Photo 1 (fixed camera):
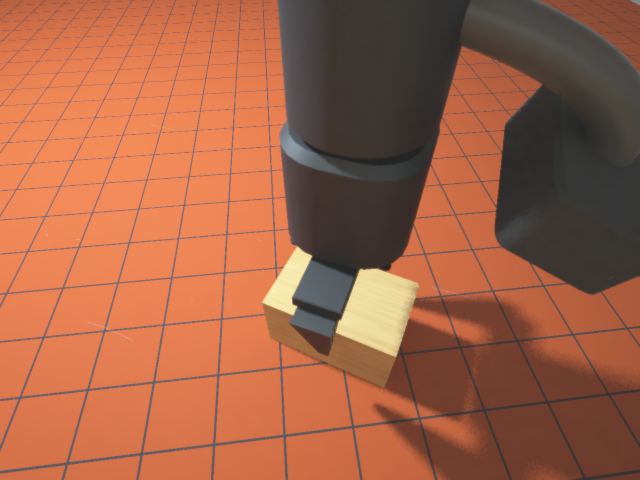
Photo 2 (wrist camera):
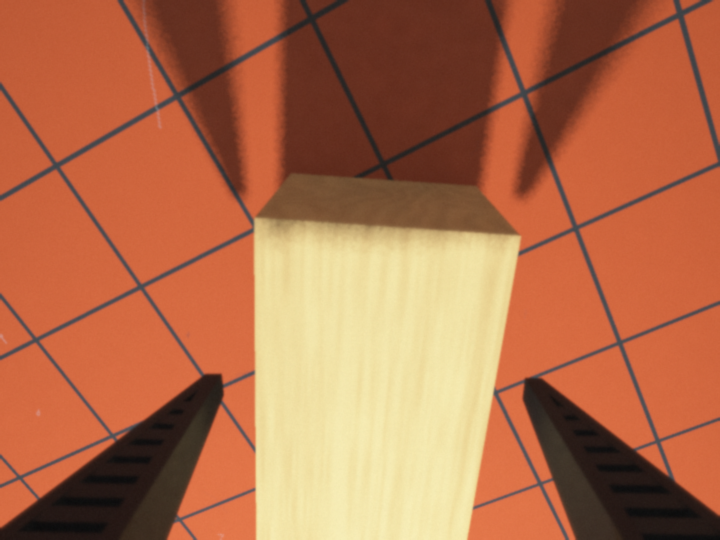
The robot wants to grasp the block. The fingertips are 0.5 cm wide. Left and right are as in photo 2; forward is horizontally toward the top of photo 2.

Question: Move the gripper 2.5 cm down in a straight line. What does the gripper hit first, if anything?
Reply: Nothing
